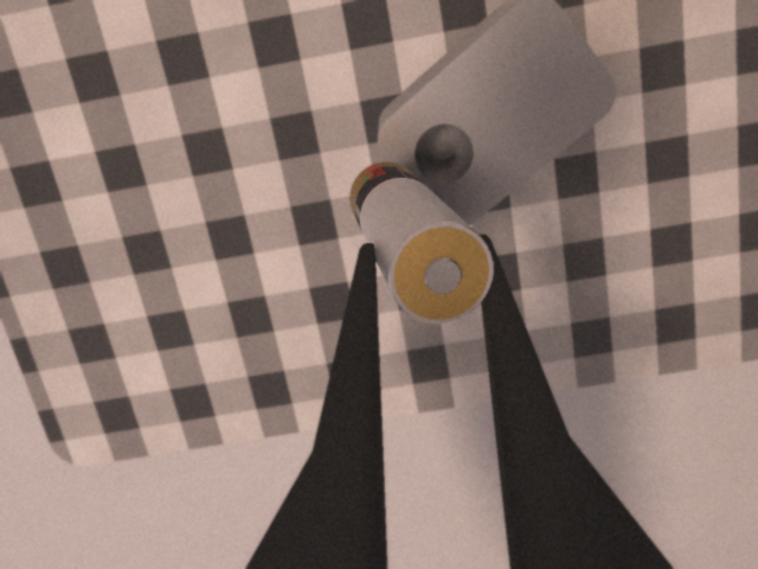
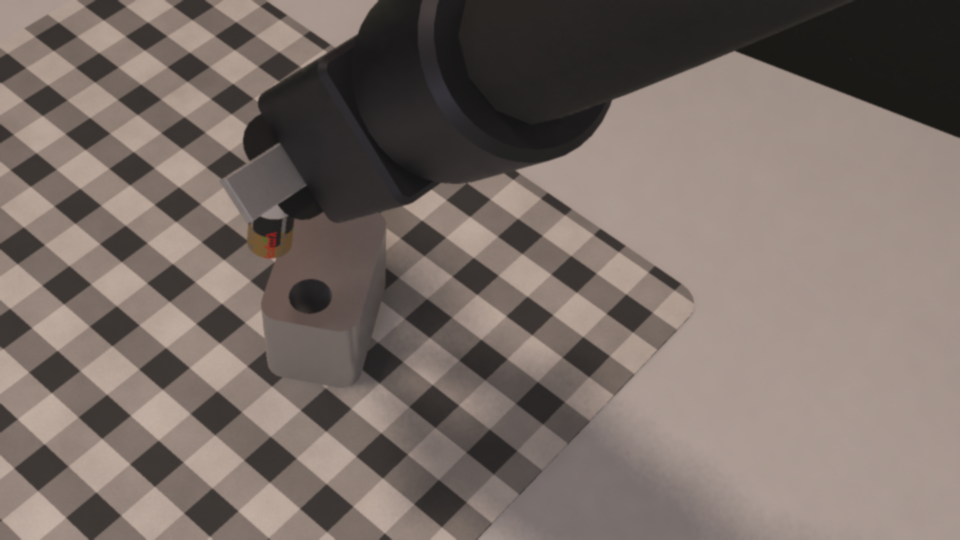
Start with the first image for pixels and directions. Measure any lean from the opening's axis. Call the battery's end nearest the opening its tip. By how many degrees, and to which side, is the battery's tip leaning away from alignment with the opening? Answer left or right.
9 degrees, left
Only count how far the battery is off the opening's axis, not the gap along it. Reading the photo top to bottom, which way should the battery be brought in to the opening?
Toward the top
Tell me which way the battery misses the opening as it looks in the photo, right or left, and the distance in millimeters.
Left, 19 millimeters
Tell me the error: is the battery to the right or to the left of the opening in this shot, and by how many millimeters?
To the left, 19 millimeters
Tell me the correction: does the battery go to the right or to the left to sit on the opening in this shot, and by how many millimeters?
To the right, 19 millimeters
